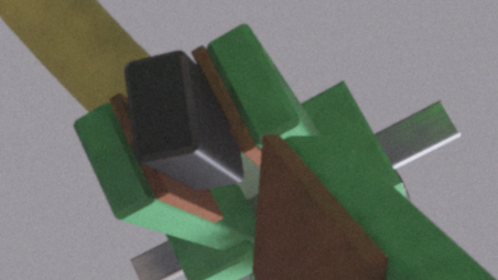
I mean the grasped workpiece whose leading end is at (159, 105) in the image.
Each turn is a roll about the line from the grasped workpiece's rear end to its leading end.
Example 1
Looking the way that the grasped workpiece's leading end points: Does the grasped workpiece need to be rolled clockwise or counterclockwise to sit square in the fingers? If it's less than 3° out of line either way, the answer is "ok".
clockwise
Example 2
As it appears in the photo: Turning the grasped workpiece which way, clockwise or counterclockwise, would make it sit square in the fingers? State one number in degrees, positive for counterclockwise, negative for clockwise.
18
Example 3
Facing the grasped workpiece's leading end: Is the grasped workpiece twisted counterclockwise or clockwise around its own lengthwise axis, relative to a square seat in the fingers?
clockwise
